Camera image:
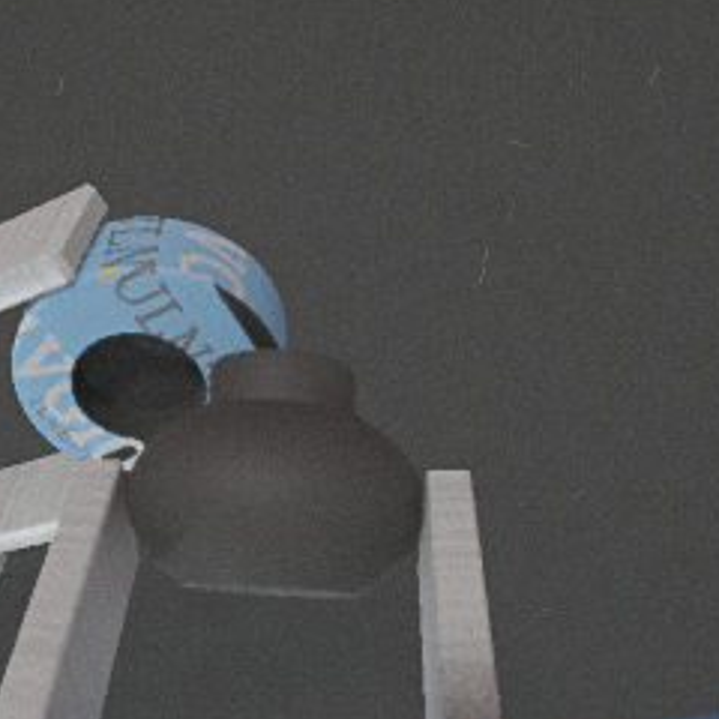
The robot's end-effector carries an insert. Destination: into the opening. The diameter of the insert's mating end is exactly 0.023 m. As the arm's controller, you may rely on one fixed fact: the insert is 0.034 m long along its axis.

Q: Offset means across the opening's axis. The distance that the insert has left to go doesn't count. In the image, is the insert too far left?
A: No
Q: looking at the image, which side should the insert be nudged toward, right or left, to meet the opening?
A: left
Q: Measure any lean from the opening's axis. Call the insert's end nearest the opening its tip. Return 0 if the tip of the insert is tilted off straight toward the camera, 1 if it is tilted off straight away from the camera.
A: 0
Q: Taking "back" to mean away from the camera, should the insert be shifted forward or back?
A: back
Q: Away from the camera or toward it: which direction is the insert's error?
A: Toward the camera.
